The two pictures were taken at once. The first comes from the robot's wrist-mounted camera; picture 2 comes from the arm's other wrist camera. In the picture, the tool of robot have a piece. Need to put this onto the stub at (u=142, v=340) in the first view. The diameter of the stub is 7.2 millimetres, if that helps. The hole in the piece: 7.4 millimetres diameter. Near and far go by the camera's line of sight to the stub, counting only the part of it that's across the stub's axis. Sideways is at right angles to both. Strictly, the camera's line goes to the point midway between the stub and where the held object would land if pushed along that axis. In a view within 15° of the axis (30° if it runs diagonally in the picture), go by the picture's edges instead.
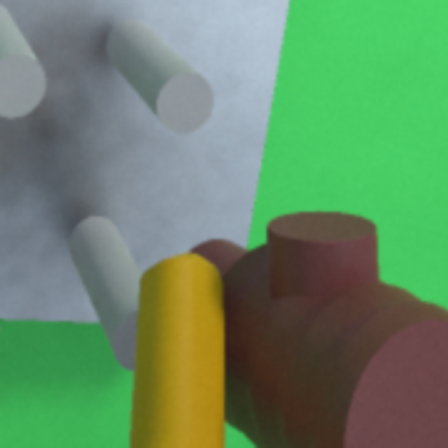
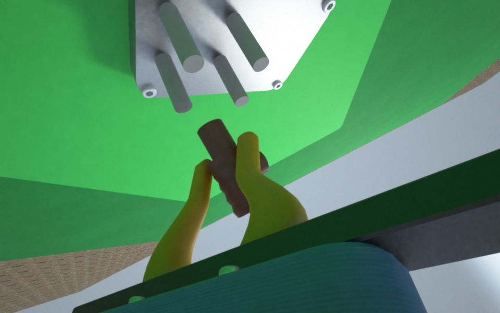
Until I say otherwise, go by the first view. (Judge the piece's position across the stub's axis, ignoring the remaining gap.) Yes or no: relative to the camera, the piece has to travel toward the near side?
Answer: No
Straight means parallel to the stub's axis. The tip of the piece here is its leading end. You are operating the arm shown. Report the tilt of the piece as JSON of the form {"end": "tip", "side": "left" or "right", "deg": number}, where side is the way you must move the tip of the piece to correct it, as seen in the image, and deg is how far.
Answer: {"end": "tip", "side": "right", "deg": 12}
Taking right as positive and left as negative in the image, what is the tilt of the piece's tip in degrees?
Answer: -12°
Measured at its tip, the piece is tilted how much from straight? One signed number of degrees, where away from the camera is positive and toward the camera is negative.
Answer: +3°
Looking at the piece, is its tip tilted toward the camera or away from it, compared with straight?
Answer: away
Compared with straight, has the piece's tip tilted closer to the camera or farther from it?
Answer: Farther from the camera.
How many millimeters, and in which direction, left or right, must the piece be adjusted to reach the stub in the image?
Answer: 9.1 mm, left
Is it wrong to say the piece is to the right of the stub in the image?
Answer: No
